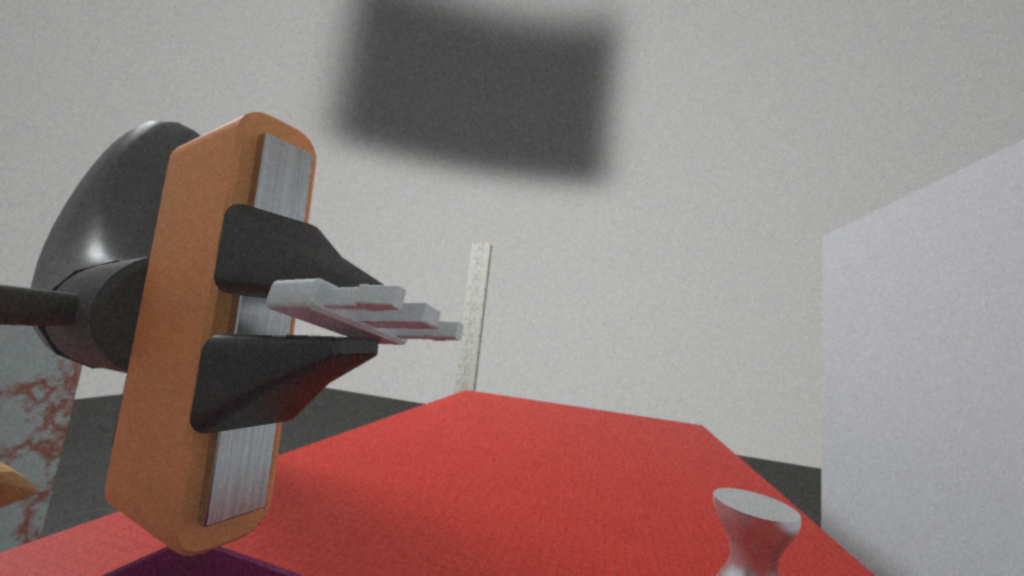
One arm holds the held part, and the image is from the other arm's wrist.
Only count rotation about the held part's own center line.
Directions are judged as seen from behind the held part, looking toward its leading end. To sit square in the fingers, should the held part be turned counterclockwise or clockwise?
clockwise
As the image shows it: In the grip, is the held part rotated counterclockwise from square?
no
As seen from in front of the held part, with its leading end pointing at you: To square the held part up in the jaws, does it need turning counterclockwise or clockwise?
counterclockwise
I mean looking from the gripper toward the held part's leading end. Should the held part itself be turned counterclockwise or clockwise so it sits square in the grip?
clockwise
